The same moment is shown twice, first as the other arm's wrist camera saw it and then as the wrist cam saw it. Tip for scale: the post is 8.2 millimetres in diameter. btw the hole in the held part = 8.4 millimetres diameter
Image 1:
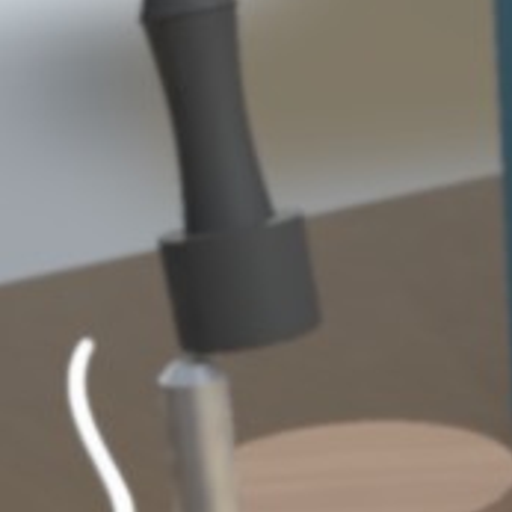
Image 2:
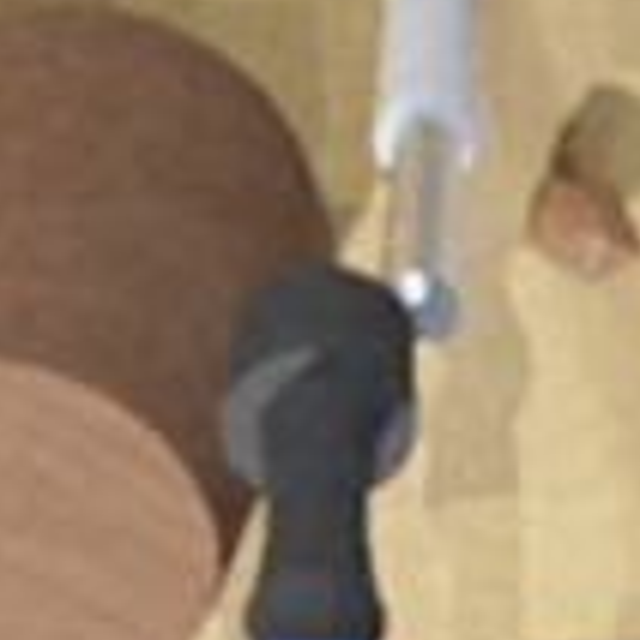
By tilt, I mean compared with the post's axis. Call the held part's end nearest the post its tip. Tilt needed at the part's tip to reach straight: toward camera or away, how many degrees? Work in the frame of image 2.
Away, 5°

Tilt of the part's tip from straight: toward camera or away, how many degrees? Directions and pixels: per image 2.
Toward, 5°

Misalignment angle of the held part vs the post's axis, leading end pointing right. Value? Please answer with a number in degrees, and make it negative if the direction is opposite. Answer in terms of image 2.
-3

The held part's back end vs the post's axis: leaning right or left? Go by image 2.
Right

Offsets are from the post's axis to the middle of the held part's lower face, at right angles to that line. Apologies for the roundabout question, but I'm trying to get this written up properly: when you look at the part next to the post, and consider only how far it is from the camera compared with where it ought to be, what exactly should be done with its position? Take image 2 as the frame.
Move it closer to the camera
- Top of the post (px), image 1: (190, 362)
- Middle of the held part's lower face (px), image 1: (251, 335)
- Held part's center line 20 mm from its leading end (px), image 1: (220, 175)
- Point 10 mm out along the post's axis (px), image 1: (180, 281)
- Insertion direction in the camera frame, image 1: [0.10, 0.94, 0.33]
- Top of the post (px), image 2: (419, 320)
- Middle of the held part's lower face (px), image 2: (321, 339)
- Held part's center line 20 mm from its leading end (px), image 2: (318, 472)
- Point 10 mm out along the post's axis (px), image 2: (418, 375)
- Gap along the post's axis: 1 mm
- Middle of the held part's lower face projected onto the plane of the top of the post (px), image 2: (321, 333)
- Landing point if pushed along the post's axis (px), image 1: (252, 343)

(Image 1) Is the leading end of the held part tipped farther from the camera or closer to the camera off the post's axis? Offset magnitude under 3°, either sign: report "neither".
Closer

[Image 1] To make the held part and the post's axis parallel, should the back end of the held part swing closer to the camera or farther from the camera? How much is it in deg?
4° closer
